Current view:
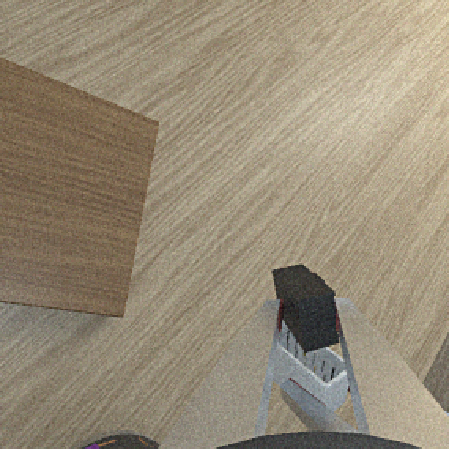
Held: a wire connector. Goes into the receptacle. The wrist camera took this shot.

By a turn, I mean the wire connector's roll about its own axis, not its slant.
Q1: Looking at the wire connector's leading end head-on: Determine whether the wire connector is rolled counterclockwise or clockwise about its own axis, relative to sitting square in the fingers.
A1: Clockwise
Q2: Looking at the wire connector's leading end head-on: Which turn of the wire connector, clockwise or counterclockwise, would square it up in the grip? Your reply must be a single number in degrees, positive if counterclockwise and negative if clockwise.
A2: 18
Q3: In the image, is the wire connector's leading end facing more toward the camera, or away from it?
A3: Away
